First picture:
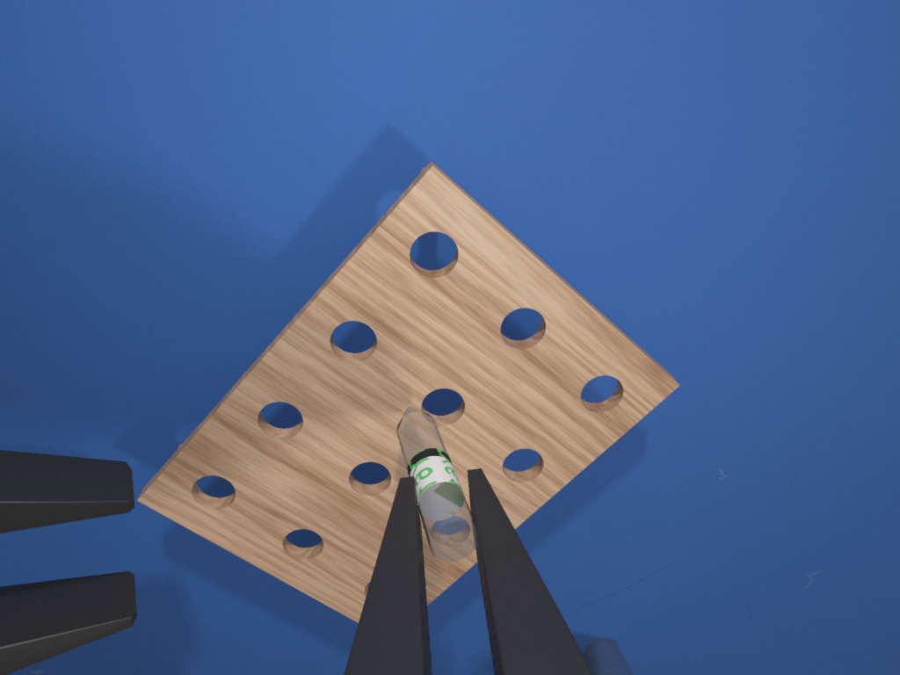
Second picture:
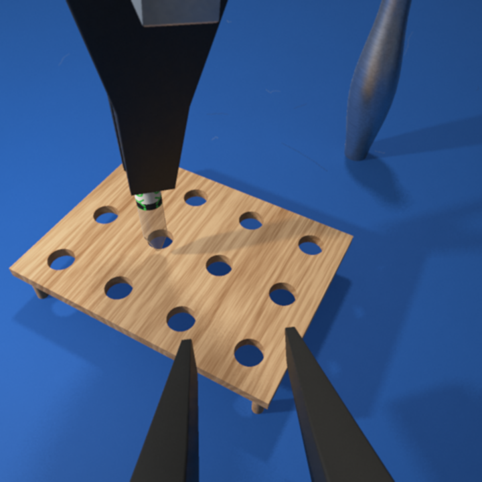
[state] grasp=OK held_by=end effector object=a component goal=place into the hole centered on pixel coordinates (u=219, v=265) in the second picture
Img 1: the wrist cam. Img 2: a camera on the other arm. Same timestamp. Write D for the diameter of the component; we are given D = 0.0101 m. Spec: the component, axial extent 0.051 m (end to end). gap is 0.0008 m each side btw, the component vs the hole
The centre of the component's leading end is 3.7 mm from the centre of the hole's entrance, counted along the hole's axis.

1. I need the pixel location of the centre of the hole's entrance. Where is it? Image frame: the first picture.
(370, 479)
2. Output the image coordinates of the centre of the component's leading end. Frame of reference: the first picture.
(410, 410)
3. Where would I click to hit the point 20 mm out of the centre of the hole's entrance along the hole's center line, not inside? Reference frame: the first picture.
(368, 528)
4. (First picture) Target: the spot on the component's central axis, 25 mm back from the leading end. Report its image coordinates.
(429, 466)
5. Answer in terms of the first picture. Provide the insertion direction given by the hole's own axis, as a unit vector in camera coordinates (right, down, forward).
[-0.08, -0.45, 0.89]
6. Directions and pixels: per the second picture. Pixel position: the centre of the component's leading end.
(158, 249)
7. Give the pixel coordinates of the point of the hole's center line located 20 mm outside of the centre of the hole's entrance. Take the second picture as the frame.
(219, 235)
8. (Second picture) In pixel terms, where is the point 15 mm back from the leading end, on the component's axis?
(153, 222)
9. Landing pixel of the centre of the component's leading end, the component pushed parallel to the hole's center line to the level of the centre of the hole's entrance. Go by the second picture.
(159, 254)
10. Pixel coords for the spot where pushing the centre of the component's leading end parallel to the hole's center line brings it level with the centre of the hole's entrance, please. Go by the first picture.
(409, 402)
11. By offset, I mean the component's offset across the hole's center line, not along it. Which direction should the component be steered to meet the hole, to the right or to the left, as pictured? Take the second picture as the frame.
It should be steered to the right.
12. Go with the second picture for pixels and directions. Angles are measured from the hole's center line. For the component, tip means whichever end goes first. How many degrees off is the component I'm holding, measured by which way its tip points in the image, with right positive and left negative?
2.0°
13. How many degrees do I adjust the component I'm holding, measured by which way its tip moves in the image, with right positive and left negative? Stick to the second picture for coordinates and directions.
-2.0°
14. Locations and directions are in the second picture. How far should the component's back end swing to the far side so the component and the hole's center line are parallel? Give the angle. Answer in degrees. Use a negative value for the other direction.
-8.1
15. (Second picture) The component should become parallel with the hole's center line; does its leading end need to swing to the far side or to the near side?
far side
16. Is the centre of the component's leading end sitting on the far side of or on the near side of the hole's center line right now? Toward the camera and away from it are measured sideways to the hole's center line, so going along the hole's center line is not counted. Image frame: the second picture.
far side
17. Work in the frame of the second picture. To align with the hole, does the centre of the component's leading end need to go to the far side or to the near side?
near side
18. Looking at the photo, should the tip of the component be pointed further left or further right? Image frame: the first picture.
It should be pointed further right.
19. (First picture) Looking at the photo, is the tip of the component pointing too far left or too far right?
It's pointing too far left.
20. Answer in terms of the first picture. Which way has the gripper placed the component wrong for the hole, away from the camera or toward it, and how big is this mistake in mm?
Toward the camera, 24.7 mm.
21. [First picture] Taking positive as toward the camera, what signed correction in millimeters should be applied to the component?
-24.7 mm
